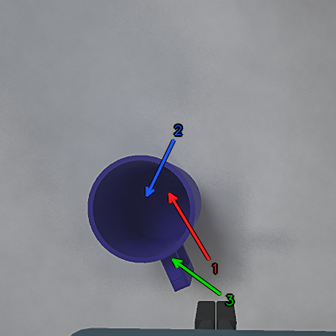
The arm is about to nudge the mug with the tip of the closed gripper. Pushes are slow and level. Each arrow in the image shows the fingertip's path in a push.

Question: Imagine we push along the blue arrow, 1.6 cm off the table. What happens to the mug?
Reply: It slides, and turns counterclockwise by about 30° (seen from above).
